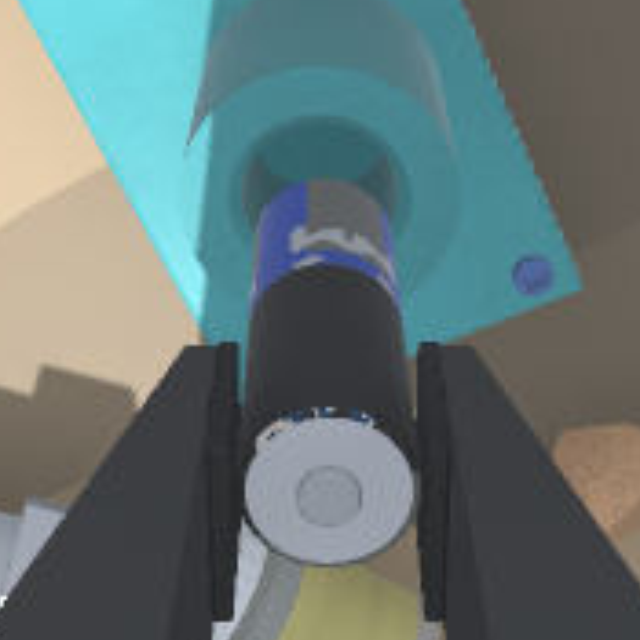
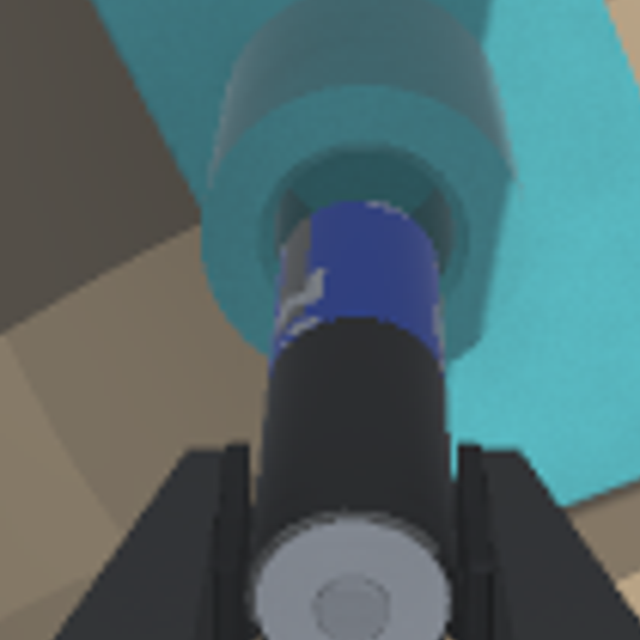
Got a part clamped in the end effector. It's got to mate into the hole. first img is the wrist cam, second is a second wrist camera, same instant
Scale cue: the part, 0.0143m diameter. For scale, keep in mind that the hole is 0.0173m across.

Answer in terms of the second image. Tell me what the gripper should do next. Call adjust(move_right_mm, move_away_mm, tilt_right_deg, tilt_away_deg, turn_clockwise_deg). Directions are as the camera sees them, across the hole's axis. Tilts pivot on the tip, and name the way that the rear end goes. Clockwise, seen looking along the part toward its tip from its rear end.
adjust(0.4, 0.9, 0, -2, 0)
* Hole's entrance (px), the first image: (319, 200)
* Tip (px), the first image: (323, 240)
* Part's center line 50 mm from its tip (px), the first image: (329, 492)
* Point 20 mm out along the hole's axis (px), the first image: (319, 279)
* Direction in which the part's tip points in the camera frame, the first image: [-0.01, -0.39, 0.92]
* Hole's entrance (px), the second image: (363, 241)
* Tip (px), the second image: (359, 271)
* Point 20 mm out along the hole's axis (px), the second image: (364, 335)
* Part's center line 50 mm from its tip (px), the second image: (352, 603)
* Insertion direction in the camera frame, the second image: [0.00, -0.44, 0.90]
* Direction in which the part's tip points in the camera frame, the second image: [0.01, -0.47, 0.88]
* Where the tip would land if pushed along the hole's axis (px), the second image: (359, 233)
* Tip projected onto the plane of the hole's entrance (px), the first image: (323, 207)
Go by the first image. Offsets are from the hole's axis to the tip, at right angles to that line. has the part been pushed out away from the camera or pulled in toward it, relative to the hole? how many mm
pushed out away from the camera, 0.9 mm
